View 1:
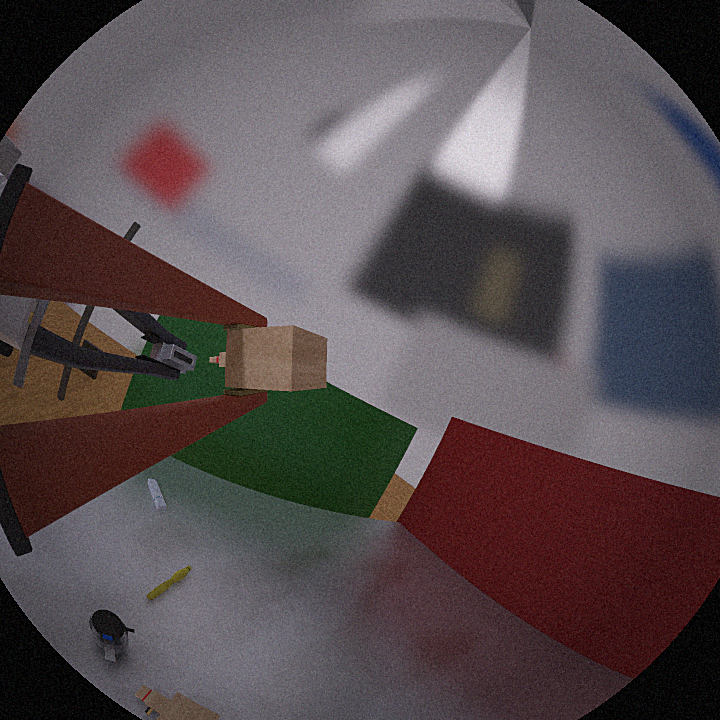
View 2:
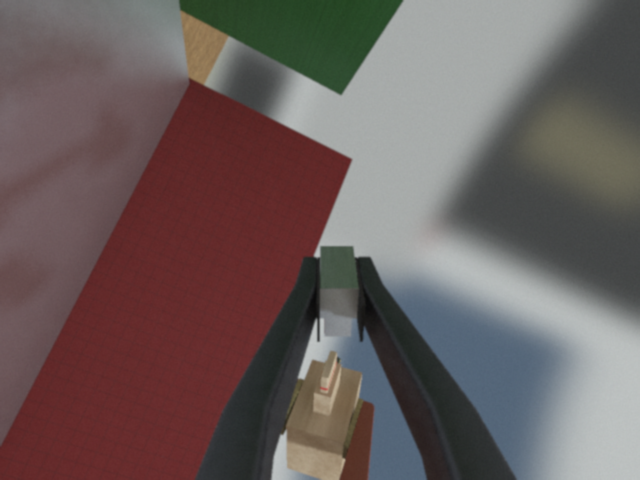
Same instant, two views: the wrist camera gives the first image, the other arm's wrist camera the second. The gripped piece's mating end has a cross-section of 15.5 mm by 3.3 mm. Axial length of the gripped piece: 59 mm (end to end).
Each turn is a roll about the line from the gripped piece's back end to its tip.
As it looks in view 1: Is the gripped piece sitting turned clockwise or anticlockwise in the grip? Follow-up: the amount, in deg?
clockwise, 3°
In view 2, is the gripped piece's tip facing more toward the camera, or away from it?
toward
